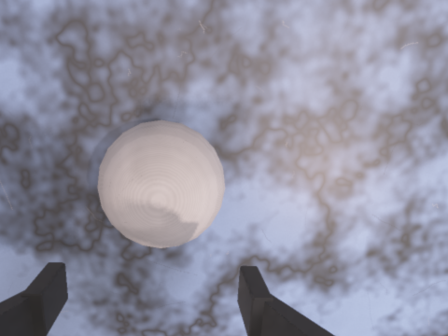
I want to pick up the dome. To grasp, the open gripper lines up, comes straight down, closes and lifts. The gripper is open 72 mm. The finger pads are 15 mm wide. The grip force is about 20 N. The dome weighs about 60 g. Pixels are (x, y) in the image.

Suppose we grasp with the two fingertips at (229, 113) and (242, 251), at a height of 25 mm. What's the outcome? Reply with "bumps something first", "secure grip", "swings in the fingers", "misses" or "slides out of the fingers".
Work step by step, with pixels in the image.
Way in: clear.
Between the pads: nothing. They close 6 mm to the side of it.
Answer: misses
